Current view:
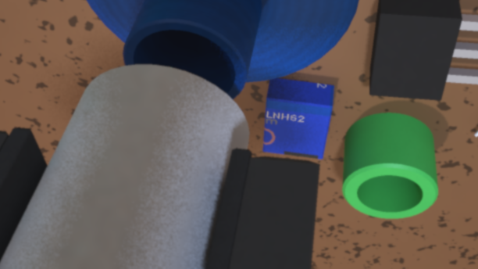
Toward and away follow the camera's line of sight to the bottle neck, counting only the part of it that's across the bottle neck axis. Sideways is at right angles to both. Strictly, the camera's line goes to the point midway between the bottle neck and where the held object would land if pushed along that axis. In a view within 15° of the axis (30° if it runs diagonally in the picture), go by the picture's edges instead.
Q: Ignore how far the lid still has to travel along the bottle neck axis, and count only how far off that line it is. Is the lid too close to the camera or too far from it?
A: Too far
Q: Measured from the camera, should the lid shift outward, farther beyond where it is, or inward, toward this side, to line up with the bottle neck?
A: Inward
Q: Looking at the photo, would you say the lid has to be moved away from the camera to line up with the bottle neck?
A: No
